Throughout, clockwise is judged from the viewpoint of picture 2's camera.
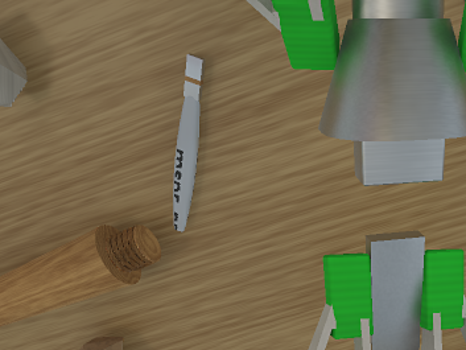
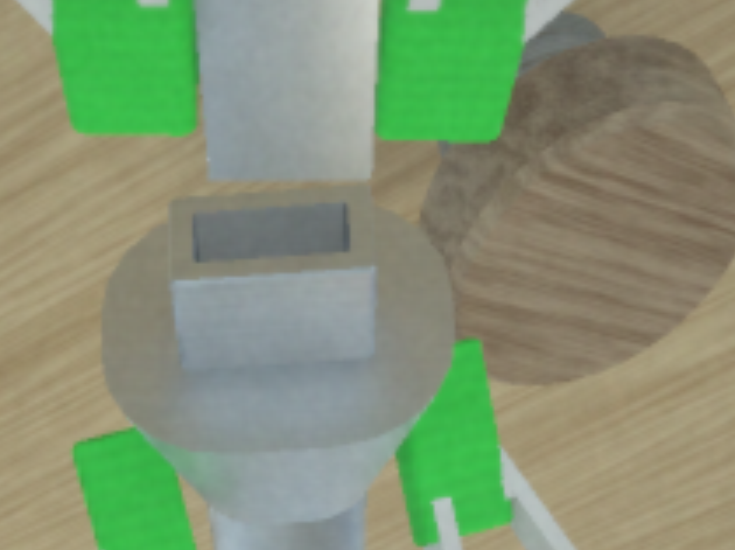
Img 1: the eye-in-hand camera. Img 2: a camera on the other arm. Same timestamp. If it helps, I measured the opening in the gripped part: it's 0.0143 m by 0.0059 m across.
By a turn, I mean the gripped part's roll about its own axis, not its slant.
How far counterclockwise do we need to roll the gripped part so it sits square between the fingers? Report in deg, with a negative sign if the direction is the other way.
+15
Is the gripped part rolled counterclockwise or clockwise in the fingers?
clockwise
